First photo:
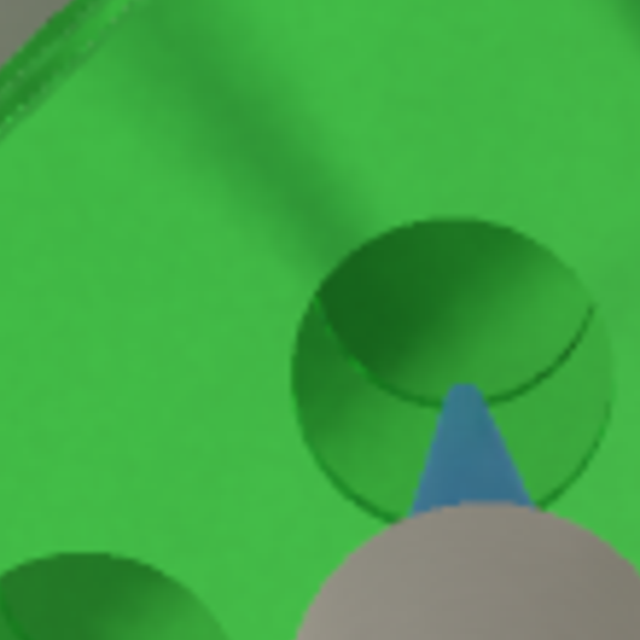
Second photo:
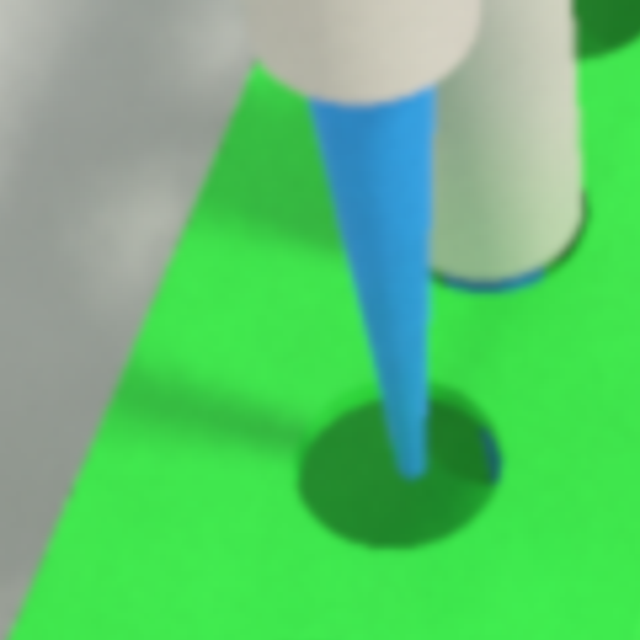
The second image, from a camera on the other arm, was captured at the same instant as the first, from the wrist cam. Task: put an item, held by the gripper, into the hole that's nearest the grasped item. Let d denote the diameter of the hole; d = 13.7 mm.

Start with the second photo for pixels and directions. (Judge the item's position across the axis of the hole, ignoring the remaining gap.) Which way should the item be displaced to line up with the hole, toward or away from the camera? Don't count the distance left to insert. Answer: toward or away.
away
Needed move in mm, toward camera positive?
-0.6 mm
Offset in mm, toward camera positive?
0.6 mm
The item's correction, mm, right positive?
-0.8 mm
